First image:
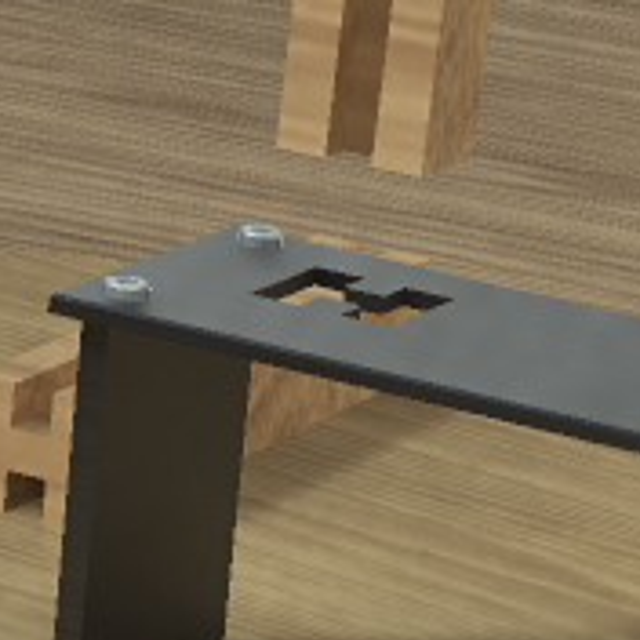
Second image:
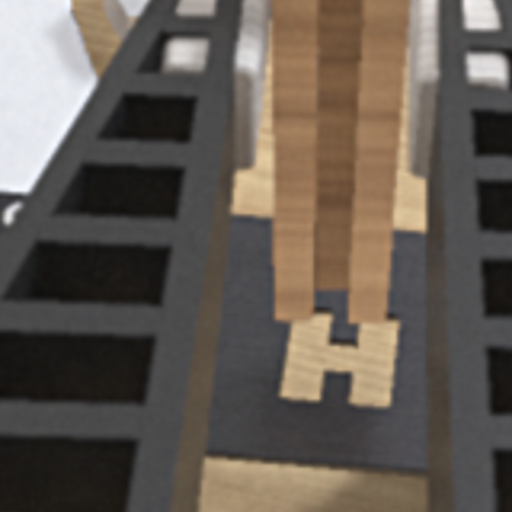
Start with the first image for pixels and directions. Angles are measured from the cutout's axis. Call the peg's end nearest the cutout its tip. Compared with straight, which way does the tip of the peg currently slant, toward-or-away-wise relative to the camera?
Toward the camera
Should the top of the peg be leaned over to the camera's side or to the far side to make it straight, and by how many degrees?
To the camera's side, 3 degrees.
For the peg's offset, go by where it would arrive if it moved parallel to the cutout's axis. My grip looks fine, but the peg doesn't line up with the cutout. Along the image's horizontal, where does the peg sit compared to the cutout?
To the right of it.
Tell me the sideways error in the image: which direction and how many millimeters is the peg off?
Right, 1 mm
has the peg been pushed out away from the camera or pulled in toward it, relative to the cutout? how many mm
pulled in toward the camera, 3 mm
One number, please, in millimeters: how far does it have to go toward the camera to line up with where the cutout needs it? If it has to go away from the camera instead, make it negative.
-3 mm
